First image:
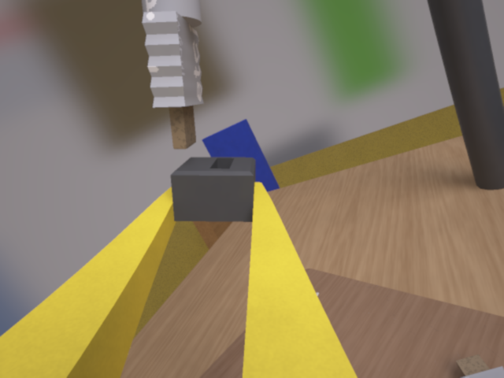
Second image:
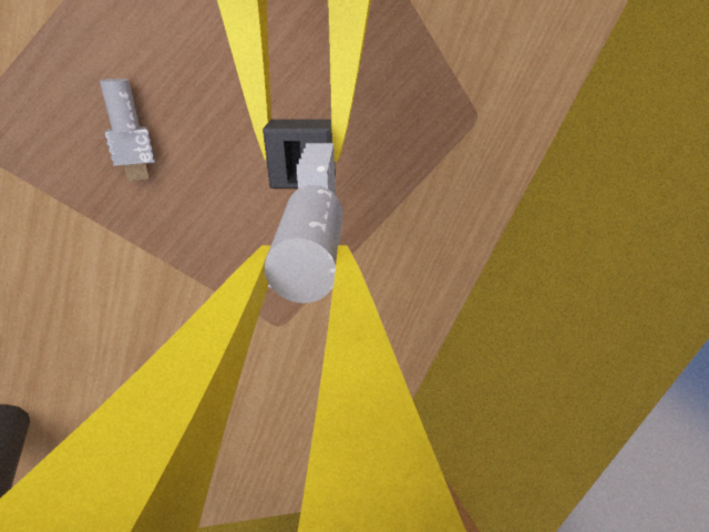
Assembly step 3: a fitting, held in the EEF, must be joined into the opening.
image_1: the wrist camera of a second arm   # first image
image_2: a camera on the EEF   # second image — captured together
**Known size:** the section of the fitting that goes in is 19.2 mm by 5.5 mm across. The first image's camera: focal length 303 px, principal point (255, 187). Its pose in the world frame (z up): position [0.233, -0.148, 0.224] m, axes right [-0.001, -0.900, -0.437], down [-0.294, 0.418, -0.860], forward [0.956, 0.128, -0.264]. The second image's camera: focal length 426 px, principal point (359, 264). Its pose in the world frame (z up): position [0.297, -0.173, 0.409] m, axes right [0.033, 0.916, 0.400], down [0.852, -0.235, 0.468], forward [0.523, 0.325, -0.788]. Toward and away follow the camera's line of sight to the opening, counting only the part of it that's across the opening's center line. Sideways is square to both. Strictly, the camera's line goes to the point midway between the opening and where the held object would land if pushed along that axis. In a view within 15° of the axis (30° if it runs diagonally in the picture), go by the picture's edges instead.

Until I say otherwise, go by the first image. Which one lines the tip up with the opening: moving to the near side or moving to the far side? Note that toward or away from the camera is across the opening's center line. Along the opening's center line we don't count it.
near side

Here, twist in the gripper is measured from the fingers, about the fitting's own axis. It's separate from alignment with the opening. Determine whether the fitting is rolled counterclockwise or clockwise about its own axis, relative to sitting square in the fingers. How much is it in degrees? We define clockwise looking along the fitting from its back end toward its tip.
0°

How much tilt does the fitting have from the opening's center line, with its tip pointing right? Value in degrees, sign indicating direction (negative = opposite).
+2

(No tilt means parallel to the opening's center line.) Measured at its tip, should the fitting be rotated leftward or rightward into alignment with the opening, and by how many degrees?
Leftward, 2°
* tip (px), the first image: (185, 145)
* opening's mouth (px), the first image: (222, 162)
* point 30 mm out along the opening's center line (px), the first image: (220, 91)
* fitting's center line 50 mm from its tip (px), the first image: (173, 19)
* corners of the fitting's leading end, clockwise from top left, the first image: (174, 149), (184, 142), (195, 142), (186, 149)
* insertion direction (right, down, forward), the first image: [0.00, 0.96, 0.29]
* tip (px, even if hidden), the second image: (324, 171)
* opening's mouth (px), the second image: (293, 162)
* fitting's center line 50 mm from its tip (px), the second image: (314, 214)
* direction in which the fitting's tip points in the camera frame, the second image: [0.01, -0.52, 0.85]
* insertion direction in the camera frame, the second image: [0.04, -0.52, 0.85]
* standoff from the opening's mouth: 7.3 mm
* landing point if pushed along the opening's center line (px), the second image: (326, 166)
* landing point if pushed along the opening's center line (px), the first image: (186, 161)
